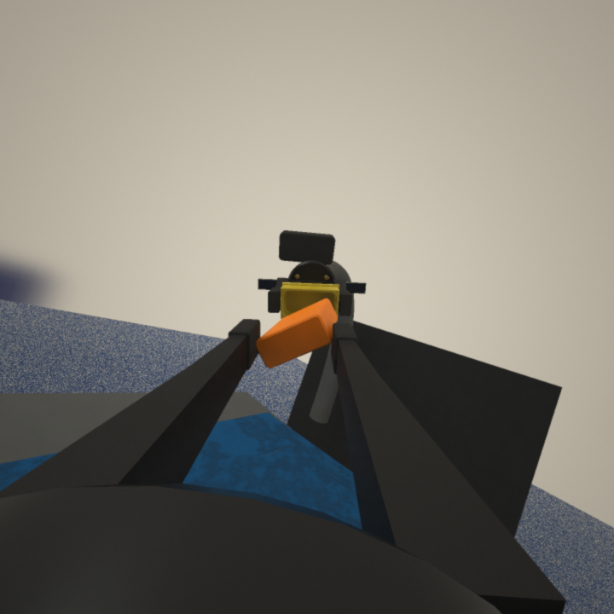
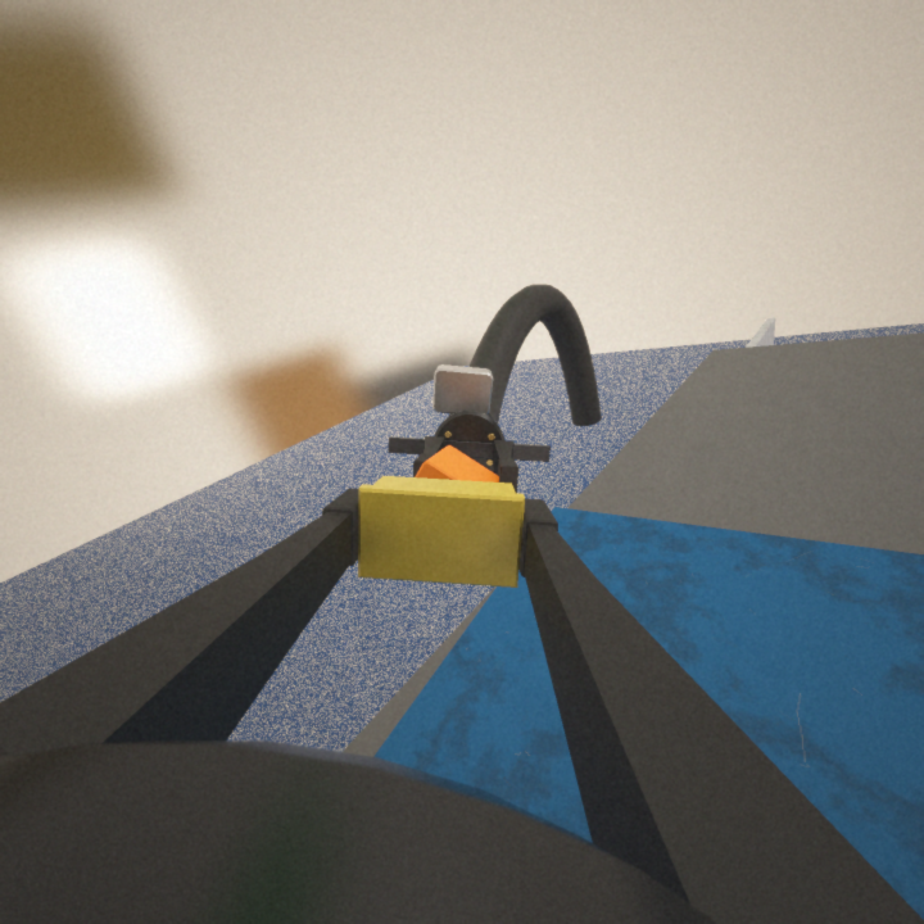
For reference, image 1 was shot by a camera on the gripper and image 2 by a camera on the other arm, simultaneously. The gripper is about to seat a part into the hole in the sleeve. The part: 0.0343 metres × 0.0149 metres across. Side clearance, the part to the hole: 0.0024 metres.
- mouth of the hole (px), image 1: [309, 304]
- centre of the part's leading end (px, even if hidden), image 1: [308, 319]
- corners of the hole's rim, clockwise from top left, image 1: [283, 290], [336, 293], [334, 318], [283, 316]
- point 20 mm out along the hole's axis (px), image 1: [308, 311]
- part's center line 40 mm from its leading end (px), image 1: [294, 338]
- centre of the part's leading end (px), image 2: [450, 495]
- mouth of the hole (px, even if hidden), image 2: [445, 513]
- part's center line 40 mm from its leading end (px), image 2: [465, 474]
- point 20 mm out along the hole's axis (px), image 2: [449, 497]
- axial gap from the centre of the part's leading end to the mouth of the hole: 32 mm
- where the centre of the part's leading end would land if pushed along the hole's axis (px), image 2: [444, 520]
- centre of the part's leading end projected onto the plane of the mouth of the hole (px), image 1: [309, 308]

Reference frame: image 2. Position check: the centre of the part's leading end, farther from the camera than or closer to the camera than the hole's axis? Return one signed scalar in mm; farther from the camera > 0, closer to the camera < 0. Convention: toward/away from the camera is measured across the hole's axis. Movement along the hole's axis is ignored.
2

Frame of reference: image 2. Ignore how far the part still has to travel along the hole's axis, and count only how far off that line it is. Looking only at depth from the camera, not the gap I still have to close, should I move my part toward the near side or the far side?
Toward the near side.

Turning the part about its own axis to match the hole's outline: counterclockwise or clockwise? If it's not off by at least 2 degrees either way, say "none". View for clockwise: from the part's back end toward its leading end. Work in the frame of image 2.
clockwise

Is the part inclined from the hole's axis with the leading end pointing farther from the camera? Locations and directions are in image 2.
yes

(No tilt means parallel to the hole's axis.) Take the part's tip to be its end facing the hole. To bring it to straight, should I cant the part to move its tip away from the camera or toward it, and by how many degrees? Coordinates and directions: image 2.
Tip toward the camera, 3°

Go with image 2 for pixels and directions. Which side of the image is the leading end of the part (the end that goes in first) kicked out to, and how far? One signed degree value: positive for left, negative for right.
8°

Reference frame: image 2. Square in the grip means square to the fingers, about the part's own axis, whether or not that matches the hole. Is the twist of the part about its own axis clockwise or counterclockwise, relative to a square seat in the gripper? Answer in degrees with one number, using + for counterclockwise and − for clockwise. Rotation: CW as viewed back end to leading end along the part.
28
